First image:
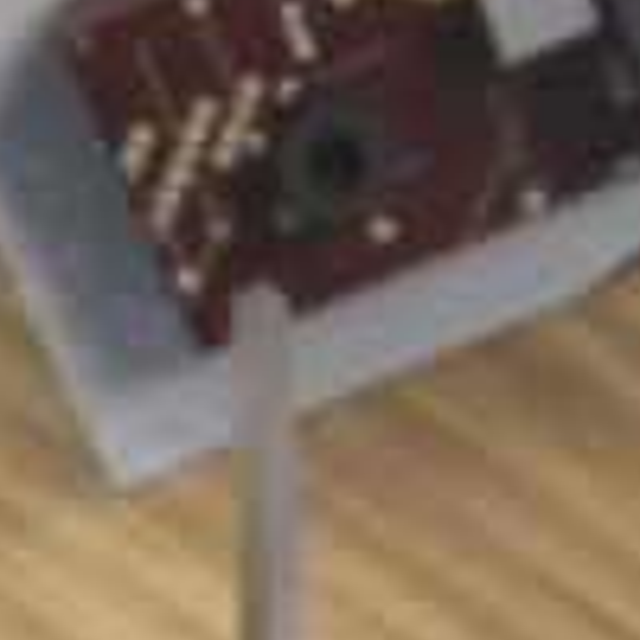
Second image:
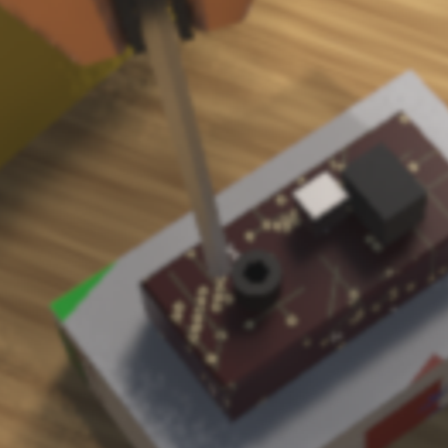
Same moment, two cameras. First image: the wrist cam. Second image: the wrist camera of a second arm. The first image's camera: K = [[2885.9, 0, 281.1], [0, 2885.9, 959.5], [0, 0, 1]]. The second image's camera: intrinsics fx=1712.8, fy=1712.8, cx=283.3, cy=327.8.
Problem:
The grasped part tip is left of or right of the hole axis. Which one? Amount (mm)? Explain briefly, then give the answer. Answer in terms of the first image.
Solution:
Tip at [259, 309], hole at [335, 162]
Gap along the axis ≈ 11.3 mm
Pushed straight in, it lands at [246, 237]
Its miss has a component of 104.2 px left
Scale that way ≈ 18.35 px/mm
Offset = 104.2 / 18.35 = 5.7 mm
So: 5.7 mm left
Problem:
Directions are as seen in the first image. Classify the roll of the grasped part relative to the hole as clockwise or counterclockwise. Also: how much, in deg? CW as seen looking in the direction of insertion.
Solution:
22° clockwise
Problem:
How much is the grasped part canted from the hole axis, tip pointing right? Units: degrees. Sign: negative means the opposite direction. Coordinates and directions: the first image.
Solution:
4
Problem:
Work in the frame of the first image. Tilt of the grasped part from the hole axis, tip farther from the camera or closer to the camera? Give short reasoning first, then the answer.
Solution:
If it were straight, the grasped part would be seen about 20° from end-on
It's seen about 24° from end-on
Its tail end leans 24 - 20 = 4° farther from the camera, so its tip points closer to the camera
So: closer
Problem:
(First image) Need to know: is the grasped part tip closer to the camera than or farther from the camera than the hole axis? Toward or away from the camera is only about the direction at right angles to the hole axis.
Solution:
farther
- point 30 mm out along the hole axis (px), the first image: [393, 365]
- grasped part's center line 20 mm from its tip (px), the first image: [265, 491]
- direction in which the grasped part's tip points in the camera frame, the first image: [-0.02, -0.60, 0.80]
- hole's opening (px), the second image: [256, 272]
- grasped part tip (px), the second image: [220, 267]
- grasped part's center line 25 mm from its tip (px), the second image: [196, 176]
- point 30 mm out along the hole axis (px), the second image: [243, 148]
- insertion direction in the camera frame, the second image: [0.03, 0.43, 0.90]
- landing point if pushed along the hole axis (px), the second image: [225, 309]
